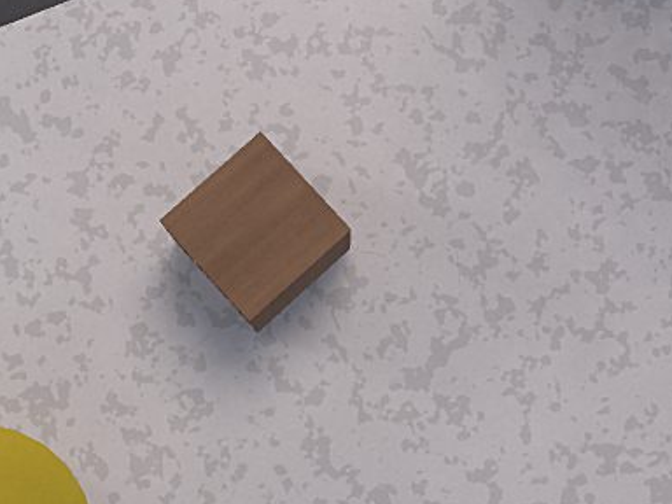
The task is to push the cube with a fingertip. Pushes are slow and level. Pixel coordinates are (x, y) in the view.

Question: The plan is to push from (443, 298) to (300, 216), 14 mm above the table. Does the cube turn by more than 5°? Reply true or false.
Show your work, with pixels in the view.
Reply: In the view, it goes mostly left.
The center of mass is at (258, 235).
The push's line passes above the center of mass.
Pushing left, above the center of mass, turns it counterclockwise.
Answer: true
